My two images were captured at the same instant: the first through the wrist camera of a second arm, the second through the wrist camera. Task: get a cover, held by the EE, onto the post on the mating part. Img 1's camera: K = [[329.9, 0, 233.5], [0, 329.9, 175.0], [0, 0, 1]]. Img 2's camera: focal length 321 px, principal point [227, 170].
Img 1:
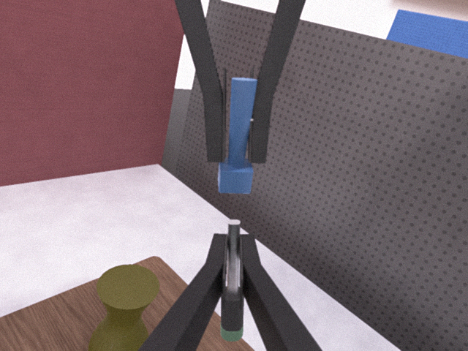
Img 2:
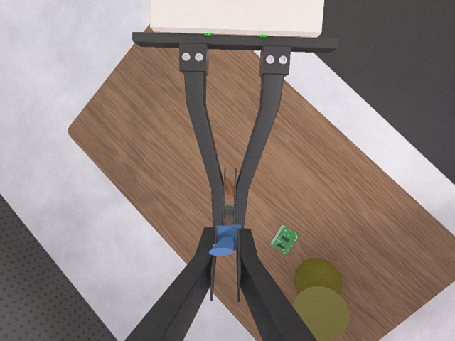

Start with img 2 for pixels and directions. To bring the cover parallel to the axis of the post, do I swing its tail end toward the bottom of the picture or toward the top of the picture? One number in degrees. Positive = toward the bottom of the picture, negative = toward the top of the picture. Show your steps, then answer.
Leading end at [229, 236]
50 mm back along its center line: [221, 250]
If it were straight, that would be at [228, 262]
The difference has a component of 11.4 px toward the top of the picture
At about 2.2 px/mm, that's 11.4 / 2.2 = 5.2 mm
Its tail end leans asin(5.2 / 50) = 6° that way, so its leading end points toward the bottom of the picture
So: 6
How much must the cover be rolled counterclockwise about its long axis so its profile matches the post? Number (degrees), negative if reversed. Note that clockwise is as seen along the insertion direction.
-5
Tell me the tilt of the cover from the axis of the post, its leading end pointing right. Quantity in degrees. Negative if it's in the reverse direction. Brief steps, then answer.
Leading end at [229, 236]
50 mm back along its center line: [221, 250]
If it were straight, that would be at [228, 262]
The difference has a component of 7.3 px left
At about 2.22 px/mm, that's 7.3 / 2.22 = 3.3 mm
Its tail end leans asin(3.3 / 50) = 4° that way, so its leading end points right
So: 4
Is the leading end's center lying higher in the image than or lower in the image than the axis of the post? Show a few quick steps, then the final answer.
Leading end at [229, 236], post at [228, 230]
Gap along the axis ≈ 22.3 mm
Pushed straight on, it lands at [229, 228]
Its miss has a component of 2.3 px toward the top of the picture
Scale that way ≈ 1.47 px/mm
Offset = 2.3 / 1.47 = 1.6 mm
So: Higher
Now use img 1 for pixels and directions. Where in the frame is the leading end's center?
[233, 186]
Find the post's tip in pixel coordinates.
[234, 222]
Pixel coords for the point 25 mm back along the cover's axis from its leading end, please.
[238, 140]
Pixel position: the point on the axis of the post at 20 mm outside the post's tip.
[234, 188]
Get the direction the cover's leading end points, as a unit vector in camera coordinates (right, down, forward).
[-0.08, 0.85, 0.53]
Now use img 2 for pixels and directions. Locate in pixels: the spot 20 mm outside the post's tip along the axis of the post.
[228, 237]
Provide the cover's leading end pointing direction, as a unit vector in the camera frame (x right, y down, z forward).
[0.07, 0.07, 0.99]
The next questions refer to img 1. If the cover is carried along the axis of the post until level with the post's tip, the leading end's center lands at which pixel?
[233, 223]
